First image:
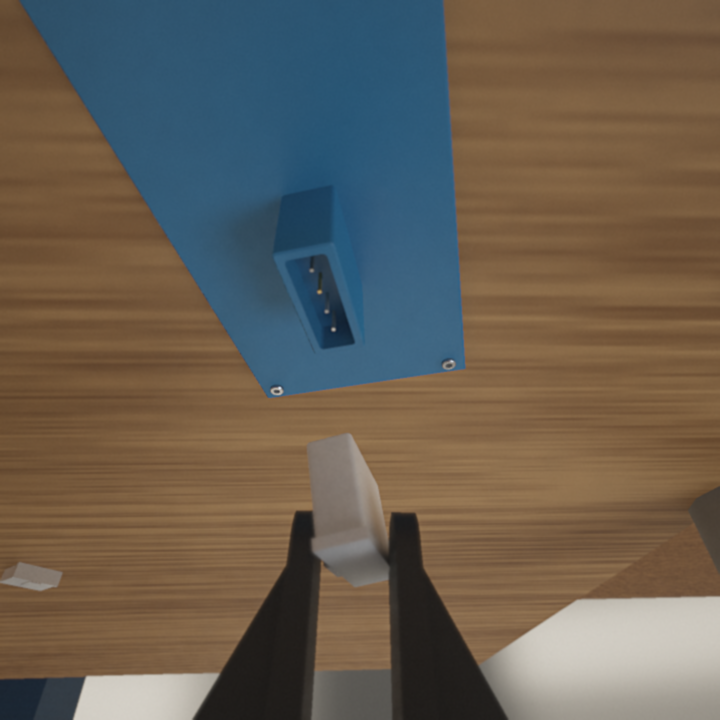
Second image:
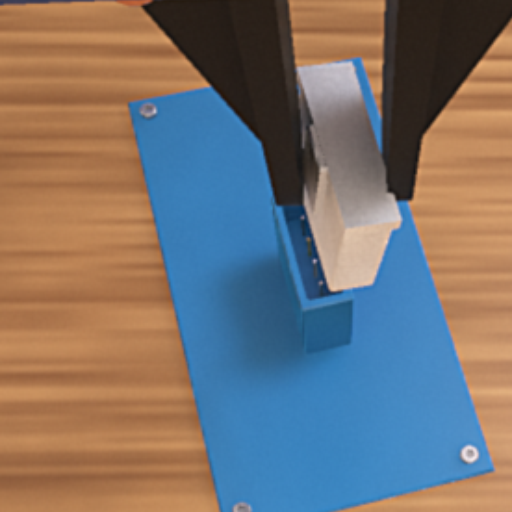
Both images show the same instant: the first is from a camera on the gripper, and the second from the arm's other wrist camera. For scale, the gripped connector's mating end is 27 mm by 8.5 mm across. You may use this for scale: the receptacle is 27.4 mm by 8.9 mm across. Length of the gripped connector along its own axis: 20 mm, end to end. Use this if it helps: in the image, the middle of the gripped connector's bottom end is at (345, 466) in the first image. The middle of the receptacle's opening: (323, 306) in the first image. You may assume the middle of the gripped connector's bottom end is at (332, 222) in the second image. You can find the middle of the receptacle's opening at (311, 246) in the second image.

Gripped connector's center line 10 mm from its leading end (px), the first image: (352, 513)
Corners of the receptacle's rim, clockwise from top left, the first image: (283, 261), (326, 252), (356, 344), (320, 349)
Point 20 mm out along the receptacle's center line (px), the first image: (320, 377)
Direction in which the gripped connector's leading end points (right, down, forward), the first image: [-0.16, -0.77, 0.62]
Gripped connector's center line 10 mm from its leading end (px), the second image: (340, 185)
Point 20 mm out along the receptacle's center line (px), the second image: (307, 184)
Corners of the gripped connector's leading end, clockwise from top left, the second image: (291, 161), (335, 156), (374, 285), (329, 292)
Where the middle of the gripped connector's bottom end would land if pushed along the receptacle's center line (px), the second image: (333, 309)
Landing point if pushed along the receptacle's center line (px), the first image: (345, 355)
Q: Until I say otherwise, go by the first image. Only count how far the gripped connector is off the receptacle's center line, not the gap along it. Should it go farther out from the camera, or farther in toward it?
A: Farther in toward the camera, 16.4 mm.
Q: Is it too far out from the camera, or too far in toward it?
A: Too far out from the camera, 16.4 mm.
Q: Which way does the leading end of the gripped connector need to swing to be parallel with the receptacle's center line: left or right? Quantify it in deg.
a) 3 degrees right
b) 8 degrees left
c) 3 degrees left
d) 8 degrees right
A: d
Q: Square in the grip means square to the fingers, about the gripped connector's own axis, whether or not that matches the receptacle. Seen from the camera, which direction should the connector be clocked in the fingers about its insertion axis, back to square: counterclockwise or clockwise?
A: clockwise
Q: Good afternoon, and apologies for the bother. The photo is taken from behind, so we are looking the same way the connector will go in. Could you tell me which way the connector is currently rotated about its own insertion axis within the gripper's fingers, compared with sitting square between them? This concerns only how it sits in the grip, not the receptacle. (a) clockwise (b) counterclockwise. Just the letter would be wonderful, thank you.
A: b
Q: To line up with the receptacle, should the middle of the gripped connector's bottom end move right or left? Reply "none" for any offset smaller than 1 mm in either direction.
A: Left
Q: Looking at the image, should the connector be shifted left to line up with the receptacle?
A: Yes
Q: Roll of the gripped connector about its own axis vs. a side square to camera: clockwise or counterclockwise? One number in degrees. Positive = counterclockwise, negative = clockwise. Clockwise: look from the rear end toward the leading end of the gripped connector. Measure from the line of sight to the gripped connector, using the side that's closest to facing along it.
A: 11
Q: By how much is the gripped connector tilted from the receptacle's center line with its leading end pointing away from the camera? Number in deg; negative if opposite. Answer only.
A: -1
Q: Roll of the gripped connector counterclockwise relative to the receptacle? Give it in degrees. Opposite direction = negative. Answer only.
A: 1
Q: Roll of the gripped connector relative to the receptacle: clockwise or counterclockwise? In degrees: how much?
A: 1 degree counterclockwise
